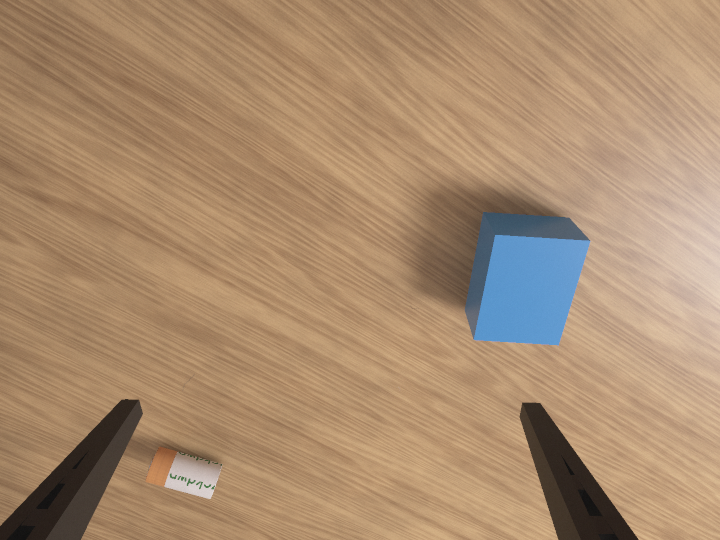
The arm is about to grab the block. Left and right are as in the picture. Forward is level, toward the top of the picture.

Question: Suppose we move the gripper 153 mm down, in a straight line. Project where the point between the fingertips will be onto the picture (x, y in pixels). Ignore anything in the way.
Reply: (351, 194)

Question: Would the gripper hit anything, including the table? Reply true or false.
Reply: false
